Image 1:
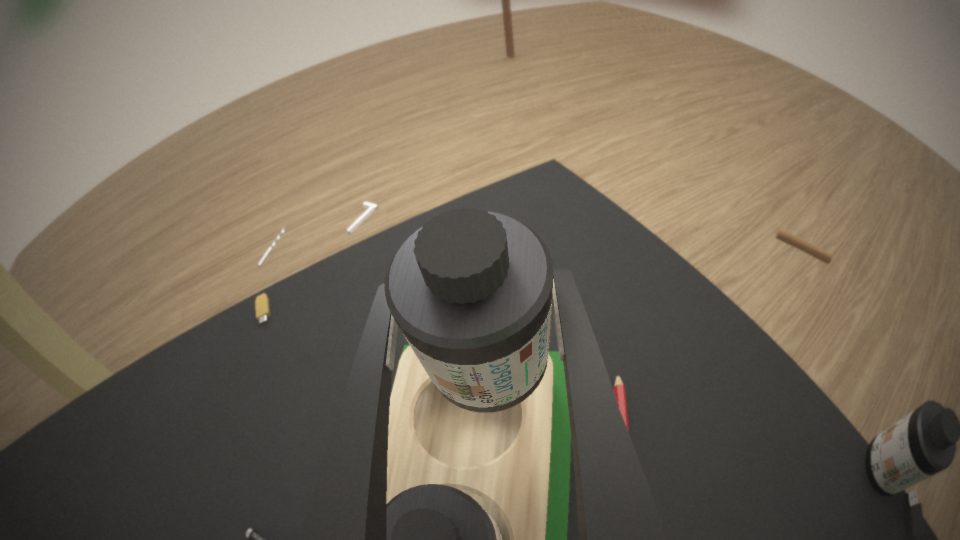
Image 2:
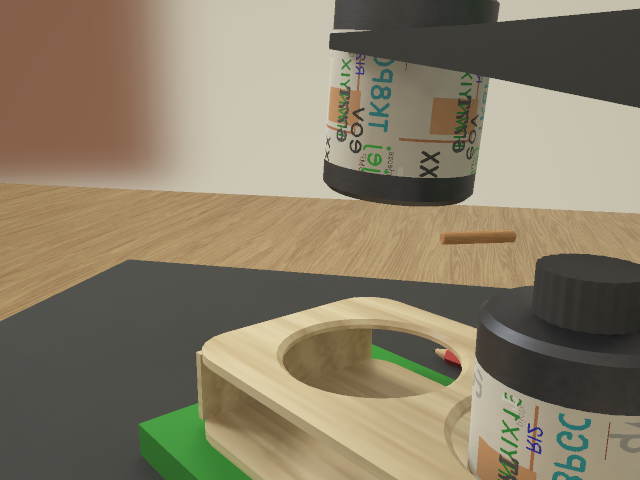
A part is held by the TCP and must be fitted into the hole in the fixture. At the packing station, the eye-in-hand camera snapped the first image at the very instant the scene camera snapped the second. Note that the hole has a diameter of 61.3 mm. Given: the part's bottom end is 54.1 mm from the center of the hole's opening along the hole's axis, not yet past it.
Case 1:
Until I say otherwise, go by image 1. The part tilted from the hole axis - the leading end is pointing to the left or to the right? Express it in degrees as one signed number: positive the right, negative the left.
1

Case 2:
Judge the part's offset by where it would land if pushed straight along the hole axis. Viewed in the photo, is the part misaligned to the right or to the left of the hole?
Right

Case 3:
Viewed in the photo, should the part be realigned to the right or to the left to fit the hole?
Left

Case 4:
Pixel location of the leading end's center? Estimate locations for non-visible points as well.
(487, 357)

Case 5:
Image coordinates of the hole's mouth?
(466, 413)

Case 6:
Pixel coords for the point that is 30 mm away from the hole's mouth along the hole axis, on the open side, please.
(457, 390)

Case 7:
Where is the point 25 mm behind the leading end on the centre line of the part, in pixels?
(481, 329)

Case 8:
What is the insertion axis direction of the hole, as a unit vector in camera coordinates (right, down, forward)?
[0.10, 0.66, 0.74]

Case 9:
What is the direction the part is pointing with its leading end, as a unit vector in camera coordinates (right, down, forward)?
[0.10, 0.60, 0.80]

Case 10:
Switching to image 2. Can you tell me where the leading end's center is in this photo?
(396, 189)

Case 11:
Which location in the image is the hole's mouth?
(371, 352)

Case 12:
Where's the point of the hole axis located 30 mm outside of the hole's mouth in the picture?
(373, 268)

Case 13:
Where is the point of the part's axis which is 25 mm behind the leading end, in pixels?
(404, 116)

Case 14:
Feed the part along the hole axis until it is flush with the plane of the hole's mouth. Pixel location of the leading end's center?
(391, 335)

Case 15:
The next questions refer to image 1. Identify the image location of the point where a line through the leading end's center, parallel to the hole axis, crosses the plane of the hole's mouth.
(497, 404)

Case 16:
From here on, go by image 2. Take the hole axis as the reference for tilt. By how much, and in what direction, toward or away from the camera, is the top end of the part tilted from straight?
3° toward the camera

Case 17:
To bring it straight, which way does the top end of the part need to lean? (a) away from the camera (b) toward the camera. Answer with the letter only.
a
